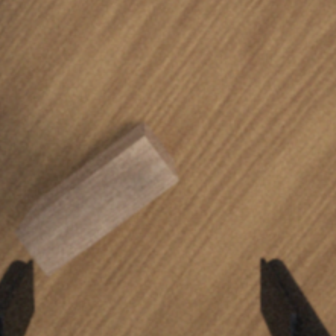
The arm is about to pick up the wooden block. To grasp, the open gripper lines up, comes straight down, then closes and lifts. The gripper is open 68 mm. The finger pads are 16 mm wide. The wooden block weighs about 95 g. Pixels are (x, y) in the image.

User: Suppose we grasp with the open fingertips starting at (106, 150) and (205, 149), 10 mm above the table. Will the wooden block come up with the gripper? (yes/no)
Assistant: no
